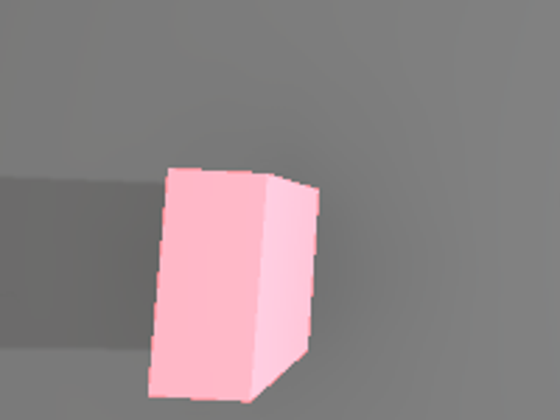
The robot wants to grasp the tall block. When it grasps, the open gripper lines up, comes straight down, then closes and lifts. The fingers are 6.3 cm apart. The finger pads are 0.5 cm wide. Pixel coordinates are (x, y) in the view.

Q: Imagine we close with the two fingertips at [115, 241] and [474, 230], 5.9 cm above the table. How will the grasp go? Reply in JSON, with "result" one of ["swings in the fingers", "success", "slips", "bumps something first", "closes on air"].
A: {"result": "success"}
